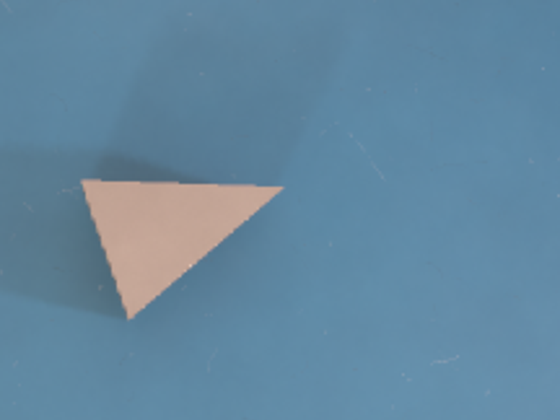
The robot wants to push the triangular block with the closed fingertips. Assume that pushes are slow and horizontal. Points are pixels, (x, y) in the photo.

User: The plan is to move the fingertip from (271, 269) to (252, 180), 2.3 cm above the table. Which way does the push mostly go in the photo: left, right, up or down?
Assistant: up

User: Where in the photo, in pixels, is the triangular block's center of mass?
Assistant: (162, 233)

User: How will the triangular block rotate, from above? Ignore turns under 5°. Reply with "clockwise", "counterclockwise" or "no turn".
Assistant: counterclockwise
